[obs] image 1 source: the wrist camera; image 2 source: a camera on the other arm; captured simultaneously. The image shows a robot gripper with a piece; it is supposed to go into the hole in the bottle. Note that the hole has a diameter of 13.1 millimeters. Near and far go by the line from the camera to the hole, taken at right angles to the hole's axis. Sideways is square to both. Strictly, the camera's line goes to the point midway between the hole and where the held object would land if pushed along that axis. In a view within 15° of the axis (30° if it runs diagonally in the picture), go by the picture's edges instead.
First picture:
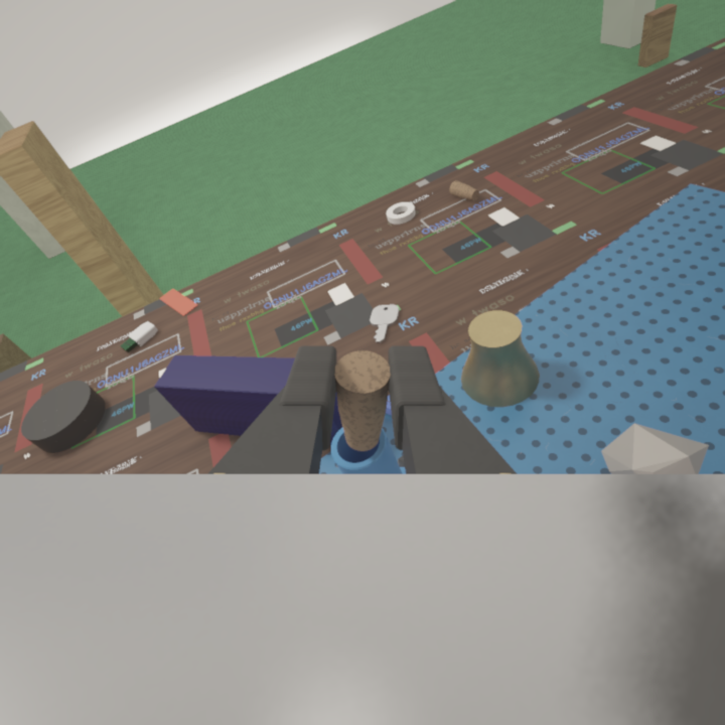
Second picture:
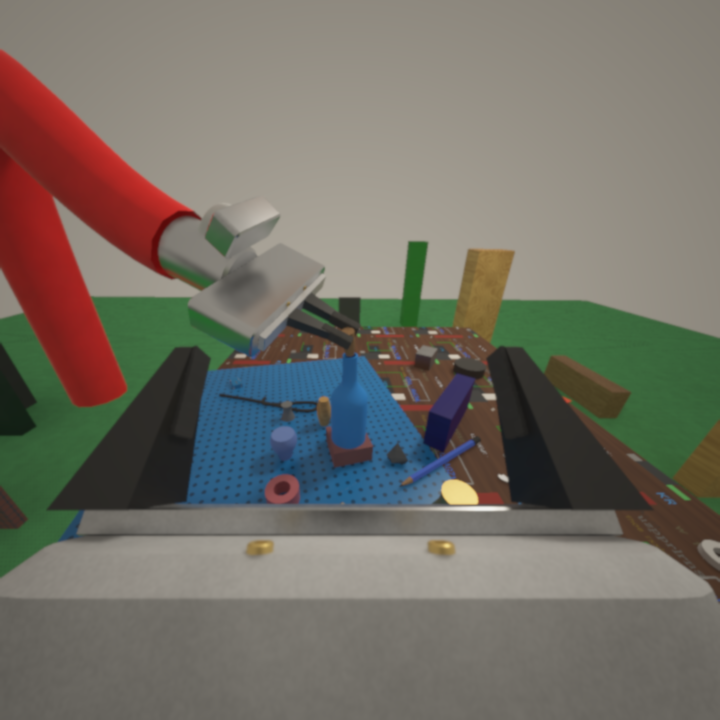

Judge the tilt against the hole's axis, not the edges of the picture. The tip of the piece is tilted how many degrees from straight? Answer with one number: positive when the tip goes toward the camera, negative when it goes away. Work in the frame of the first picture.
-7°
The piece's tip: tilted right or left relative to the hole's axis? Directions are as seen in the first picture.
left
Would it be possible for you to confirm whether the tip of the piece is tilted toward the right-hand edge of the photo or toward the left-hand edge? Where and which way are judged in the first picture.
It is tilted toward the left-hand edge.
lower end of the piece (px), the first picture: (362, 436)
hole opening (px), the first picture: (358, 443)
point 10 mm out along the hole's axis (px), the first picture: (348, 424)
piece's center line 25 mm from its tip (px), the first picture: (362, 381)
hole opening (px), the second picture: (350, 355)
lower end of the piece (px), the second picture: (350, 353)
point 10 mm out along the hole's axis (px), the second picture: (350, 346)
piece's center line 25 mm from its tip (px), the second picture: (347, 334)
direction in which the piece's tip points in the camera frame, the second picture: [0.10, 0.76, 0.64]
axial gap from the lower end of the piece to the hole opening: 2.4 mm
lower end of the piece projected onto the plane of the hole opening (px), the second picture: (349, 355)
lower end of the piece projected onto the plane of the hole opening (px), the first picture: (364, 440)
